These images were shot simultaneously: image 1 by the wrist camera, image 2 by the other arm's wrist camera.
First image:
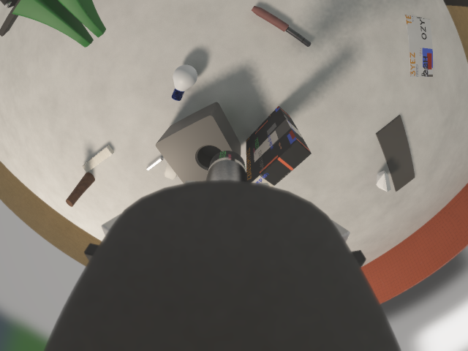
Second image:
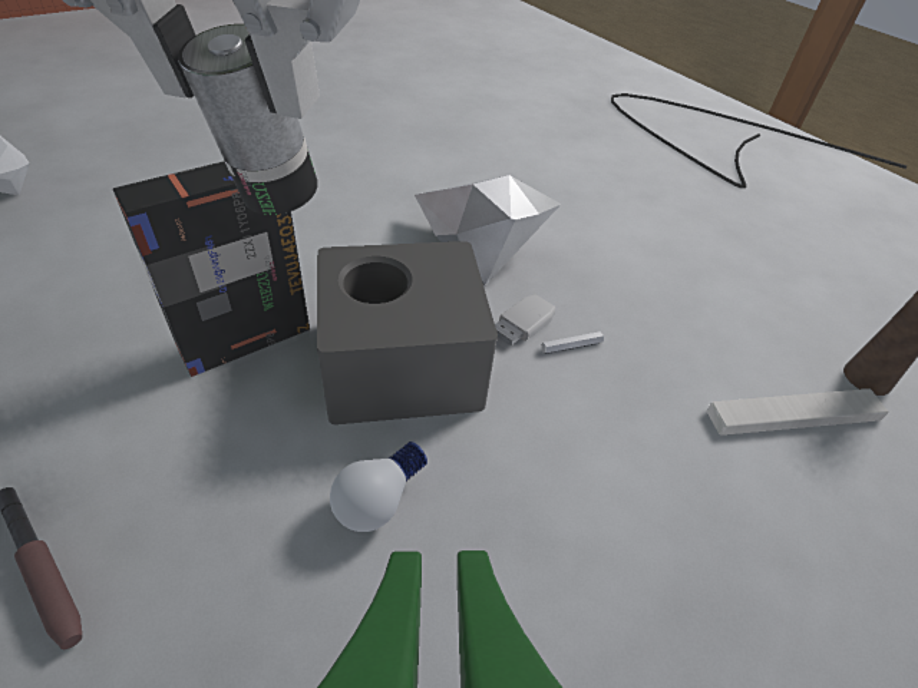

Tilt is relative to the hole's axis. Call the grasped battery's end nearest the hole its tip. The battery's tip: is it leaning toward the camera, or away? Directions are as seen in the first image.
away
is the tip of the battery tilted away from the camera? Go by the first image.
yes
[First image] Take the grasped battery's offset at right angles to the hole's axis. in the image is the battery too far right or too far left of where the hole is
too far right
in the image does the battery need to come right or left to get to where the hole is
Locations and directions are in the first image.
left
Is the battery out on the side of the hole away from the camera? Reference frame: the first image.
No
